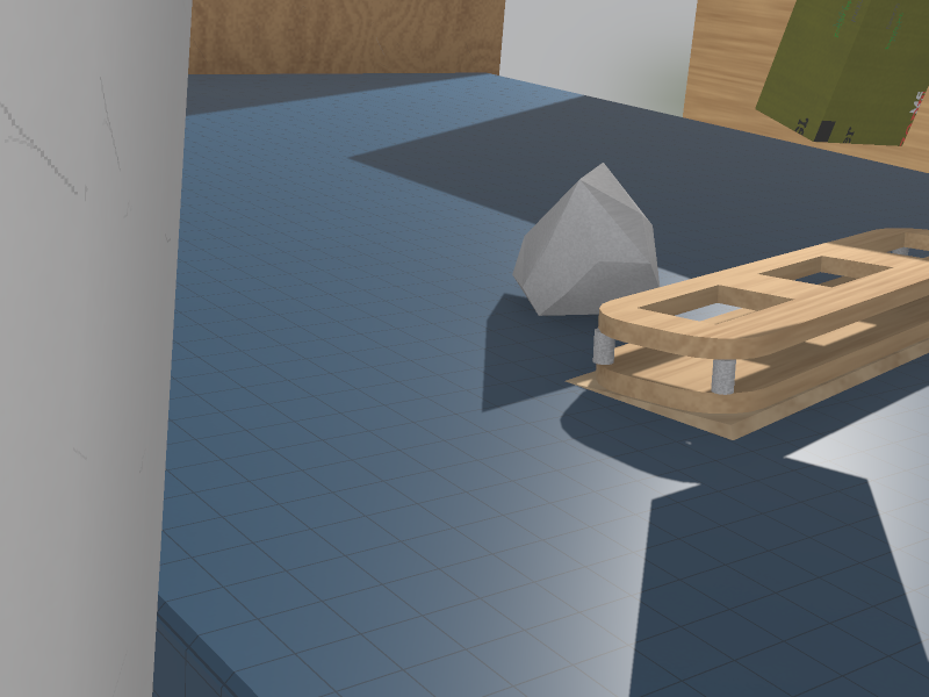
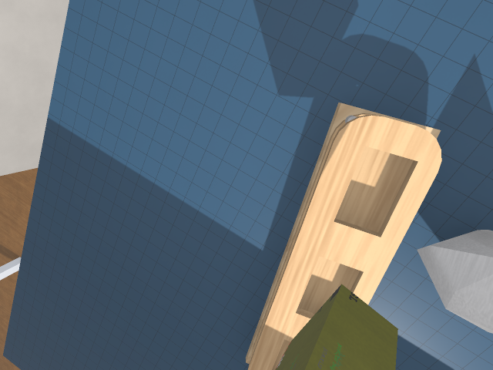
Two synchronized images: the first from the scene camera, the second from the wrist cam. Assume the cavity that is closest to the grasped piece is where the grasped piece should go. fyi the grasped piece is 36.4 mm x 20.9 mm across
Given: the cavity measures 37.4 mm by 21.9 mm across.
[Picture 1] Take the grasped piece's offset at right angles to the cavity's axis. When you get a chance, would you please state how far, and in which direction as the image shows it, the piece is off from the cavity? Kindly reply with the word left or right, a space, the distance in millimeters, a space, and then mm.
left 3 mm
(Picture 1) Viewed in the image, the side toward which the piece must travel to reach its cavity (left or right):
Right
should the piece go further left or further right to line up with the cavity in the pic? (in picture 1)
further right
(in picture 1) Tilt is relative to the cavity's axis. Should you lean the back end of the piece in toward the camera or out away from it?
away
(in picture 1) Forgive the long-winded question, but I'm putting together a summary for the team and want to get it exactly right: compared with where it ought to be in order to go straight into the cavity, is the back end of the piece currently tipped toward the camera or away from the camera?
Toward
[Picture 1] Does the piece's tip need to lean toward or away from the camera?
It needs to lean toward the camera.
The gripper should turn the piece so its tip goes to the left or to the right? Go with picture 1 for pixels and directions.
So the tip goes to the right.
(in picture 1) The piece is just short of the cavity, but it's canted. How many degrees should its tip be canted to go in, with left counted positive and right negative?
-16°
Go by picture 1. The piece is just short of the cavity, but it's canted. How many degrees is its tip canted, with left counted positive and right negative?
+16°
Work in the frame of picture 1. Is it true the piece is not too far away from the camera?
Yes
